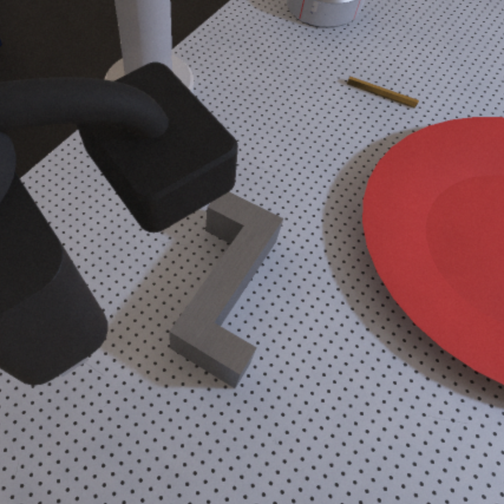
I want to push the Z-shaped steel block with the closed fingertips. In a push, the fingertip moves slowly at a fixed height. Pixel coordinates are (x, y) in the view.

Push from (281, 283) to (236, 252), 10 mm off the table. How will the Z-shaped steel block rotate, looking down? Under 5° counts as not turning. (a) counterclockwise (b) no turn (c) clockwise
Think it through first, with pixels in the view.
In the view, it goes mostly left.
The center of mass is at (228, 282). Projected to the push's height, it's at (227, 286).
The push's line passes above the center of mass.
Pushing left, above the center of mass, turns it counterclockwise.
Answer: a
